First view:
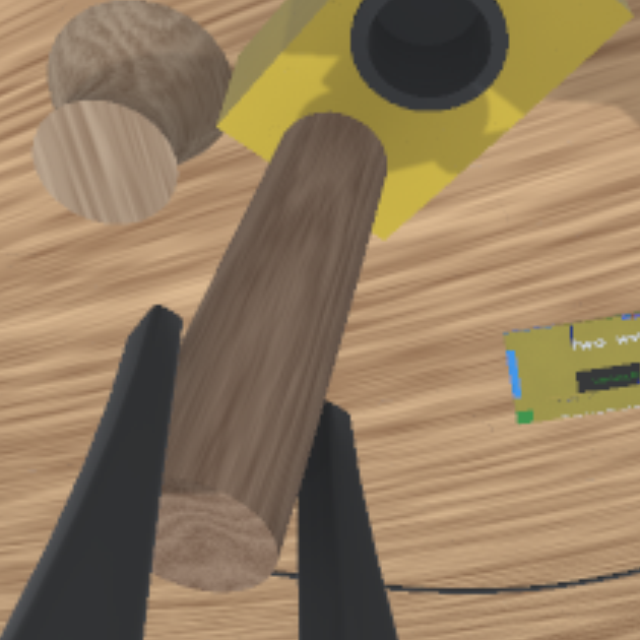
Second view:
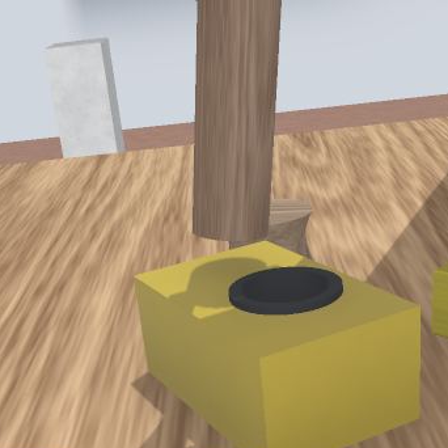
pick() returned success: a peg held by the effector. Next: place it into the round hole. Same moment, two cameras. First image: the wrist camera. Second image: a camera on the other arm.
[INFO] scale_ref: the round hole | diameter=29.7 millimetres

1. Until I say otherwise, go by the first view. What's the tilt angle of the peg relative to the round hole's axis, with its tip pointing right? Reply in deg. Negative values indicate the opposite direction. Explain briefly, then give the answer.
Tip at (331, 162)
50 mm back along its center line: (287, 281)
If it were straight, that would be at (315, 302)
The difference has a component of 28.9 px left
At about 4.93 px/mm, that's 28.9 / 4.93 = 5.9 mm
Its rear end leans asin(5.9 / 50) = 7° that way, so its tip points right
Final answer: +7
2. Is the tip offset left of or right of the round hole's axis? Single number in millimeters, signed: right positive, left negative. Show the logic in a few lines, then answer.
Tip at (331, 162), round hole at (429, 44)
Gap along the axis ≈ 10.6 mm
Pushed straight in, it lands at (334, 138)
Its miss has a component of 91.6 px left
Scale that way ≈ 4.07 px/mm
Offset = 91.6 / 4.07 = 22.5 mm
Final answer: -22.5
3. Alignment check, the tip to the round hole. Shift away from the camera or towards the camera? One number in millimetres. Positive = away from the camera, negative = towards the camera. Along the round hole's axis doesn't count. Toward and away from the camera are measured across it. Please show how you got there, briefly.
The first view: tip at (331, 162), round hole at (429, 44)
The second view: tip at (230, 232), round hole at (285, 286)
Let g be the gap along the axis, d the offset away from the first view's camera, and s the offset to the right in the first view
s ≈ -22.5 mm
In the first view it looks 27.5 mm out along the axis: 0.46 g + 0.88 d + 0.1 s = 27.5
In the second view it looks 20.8 mm out along the axis: 0.94 g + 0.13 d - 0.33 s = 20.8
Solving: g = 10.3 mm, d = 28.4 mm
Final answer: -28.4
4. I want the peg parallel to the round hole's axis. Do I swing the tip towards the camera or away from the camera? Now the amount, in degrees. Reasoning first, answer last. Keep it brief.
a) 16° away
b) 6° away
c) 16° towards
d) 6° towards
Tip at (331, 162)
50 mm back along its center line: (287, 281)
If it were straight, that would be at (315, 302)
The difference has a component of 17.4 px towards the camera
At about 3.63 px/mm, that's 17.4 / 3.63 = 4.8 mm
Its rear end leans asin(4.8 / 50) = 6° that way, so its tip points away from the camera
Final answer: d
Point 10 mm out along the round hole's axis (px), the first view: (430, 64)
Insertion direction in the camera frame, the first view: [0.11, -0.61, 0.78]
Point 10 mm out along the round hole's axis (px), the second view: (283, 257)
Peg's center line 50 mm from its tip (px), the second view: (236, 86)
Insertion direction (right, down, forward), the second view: [0.11, 0.89, 0.44]
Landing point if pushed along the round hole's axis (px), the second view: (233, 260)
